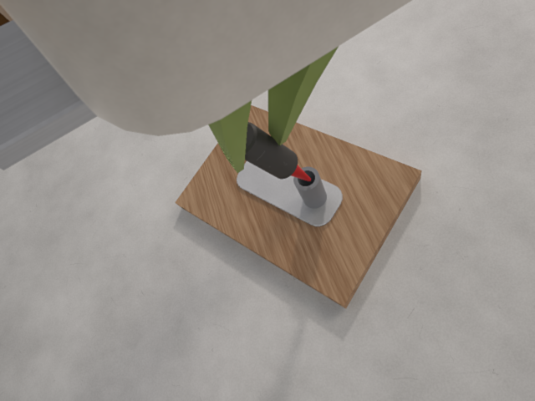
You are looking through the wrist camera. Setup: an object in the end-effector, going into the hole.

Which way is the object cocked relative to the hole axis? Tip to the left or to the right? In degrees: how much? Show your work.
Tip at (309, 179)
50 mm back along its center line: (255, 146)
If it were straight, that would be at (287, 129)
The difference has a component of 36.3 px to the left
At about 2.21 px/mm, that's 36.3 / 2.21 = 16.4 mm
Its top leans asin(16.4 / 50) = 19° that way, so its tip points to the right
So: Right, 19 degrees
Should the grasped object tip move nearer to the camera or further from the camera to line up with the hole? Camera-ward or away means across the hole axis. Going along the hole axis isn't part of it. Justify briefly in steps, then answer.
Tip at (309, 179), hole at (306, 178)
Gap along the axis ≈ 2.3 mm
Pushed straight in, it lands at (310, 181)
Its miss has a component of 4.7 px nearer to the camera
Scale that way ≈ 1.53 px/mm
Offset = 4.7 / 1.53 = 3.1 mm
So: Further
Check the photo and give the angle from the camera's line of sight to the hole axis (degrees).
30 degrees
